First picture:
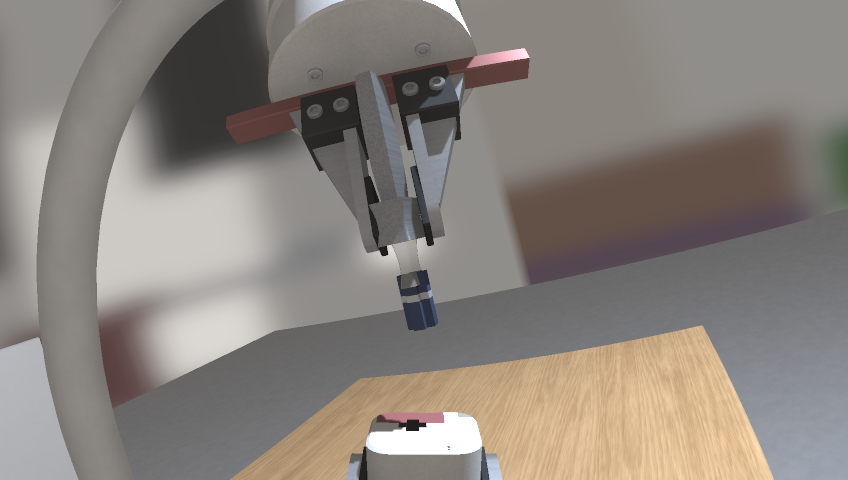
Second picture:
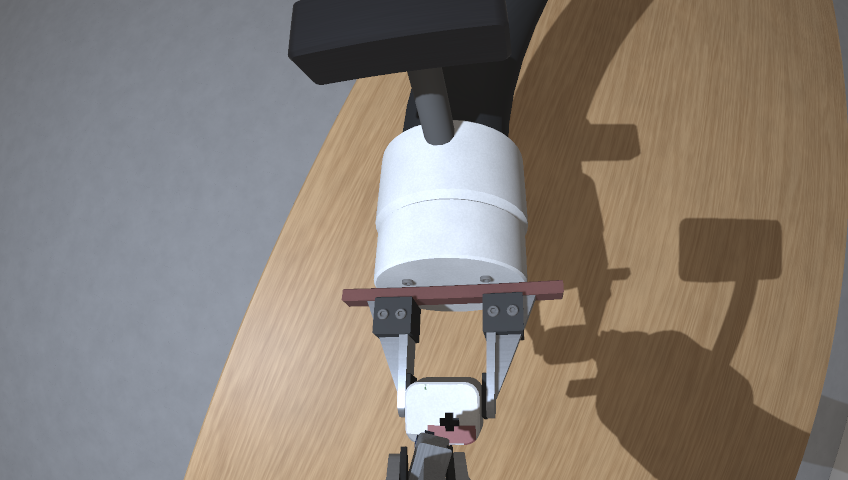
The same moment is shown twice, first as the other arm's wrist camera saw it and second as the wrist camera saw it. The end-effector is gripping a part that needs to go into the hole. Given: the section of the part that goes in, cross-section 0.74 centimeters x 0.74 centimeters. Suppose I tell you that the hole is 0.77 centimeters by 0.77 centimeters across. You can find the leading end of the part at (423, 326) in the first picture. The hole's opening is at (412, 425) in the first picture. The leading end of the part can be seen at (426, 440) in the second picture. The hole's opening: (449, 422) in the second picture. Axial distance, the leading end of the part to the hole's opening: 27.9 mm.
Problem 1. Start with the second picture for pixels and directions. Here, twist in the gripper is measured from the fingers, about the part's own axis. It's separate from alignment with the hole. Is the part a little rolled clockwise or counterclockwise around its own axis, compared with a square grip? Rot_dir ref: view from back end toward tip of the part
clockwise
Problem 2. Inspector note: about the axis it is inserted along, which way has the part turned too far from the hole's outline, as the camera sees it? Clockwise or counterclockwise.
clockwise
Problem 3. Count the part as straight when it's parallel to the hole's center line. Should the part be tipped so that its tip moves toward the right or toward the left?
Its tip should move toward the right.
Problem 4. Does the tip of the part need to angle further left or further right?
Further right
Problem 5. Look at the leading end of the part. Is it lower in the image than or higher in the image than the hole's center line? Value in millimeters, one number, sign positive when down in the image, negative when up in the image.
0.4
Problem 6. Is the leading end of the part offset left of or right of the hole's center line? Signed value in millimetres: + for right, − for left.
-3.0
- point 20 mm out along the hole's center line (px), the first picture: (412, 356)
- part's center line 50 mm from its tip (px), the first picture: (382, 139)
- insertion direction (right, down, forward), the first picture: [0.00, 1.00, 0.03]
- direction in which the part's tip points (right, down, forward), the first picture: [0.22, 0.98, 0.01]
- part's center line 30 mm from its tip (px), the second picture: (427, 470)
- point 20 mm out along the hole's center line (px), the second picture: (440, 434)
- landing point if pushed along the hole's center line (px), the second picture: (441, 422)
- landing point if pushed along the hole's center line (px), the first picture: (423, 424)
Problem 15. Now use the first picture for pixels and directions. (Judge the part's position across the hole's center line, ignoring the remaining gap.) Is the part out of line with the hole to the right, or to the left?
right
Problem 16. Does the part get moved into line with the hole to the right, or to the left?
left
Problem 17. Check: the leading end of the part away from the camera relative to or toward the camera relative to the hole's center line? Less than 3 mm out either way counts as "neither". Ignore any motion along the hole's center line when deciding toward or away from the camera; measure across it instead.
neither
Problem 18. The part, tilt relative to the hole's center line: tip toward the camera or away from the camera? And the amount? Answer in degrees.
toward, 1°
